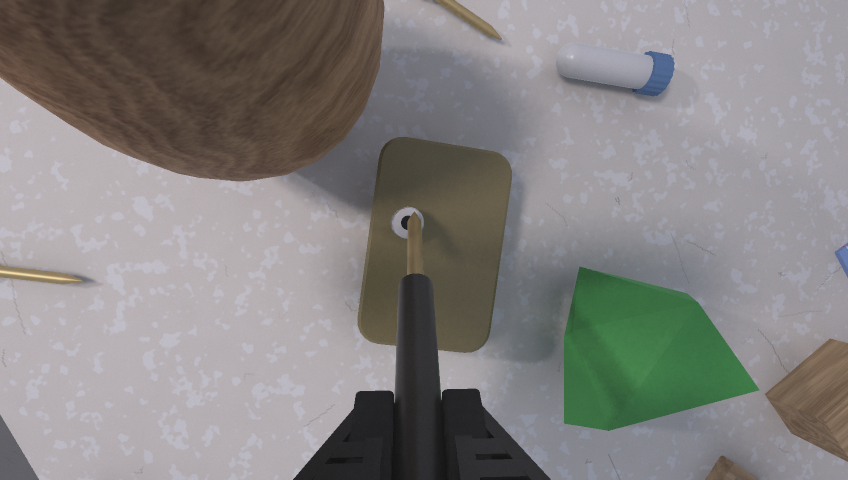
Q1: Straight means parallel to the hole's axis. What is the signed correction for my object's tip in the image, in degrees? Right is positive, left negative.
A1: -4°
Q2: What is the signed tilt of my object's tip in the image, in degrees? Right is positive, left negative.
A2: 4°
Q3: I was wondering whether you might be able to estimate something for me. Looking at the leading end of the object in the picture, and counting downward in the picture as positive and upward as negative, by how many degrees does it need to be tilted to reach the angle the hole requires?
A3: +30°
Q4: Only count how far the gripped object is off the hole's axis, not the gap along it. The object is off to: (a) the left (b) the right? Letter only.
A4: b
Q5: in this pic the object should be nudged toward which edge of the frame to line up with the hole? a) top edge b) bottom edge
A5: b
